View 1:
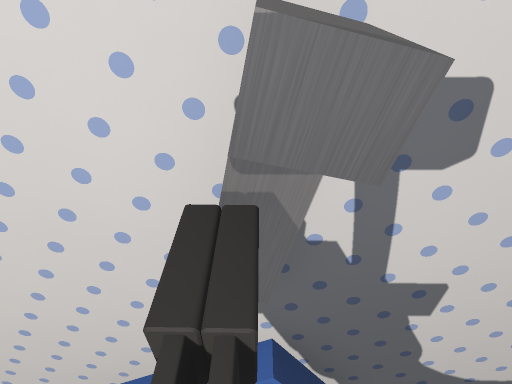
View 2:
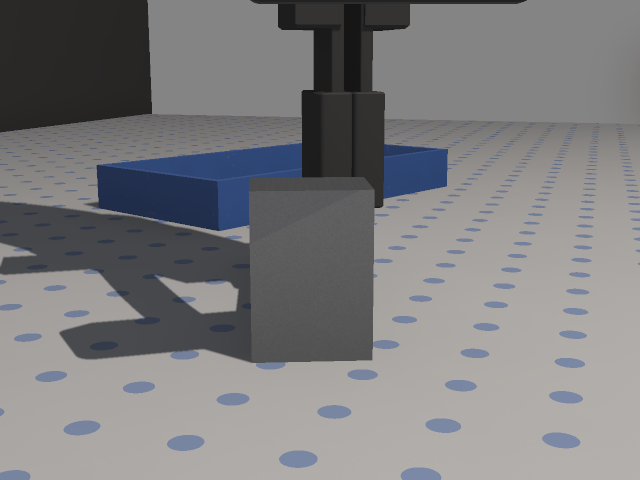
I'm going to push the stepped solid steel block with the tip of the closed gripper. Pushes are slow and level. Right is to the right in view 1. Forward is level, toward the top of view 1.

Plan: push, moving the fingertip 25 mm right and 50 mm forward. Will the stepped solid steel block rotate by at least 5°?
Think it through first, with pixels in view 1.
The push goes from (224, 234) to (335, 51).
In view 1, it goes mostly up.
The center of mass is at (275, 169). Projected to the push's height, it's at (277, 204).
The push's line passes left of the center of mass.
Pushing up, left of the center of mass, turns it clockwise.
Answer: Yes.
